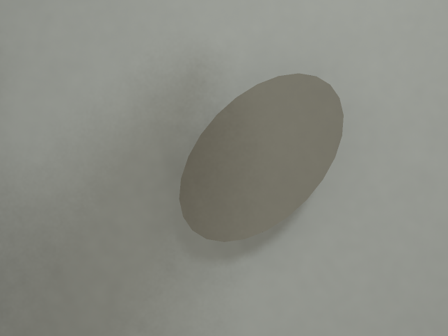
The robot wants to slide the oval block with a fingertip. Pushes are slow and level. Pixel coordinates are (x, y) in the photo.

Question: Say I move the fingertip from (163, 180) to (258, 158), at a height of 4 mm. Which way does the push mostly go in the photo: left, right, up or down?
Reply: right

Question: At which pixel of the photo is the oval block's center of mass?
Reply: (262, 157)

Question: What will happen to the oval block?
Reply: It slides along with almost no turn.
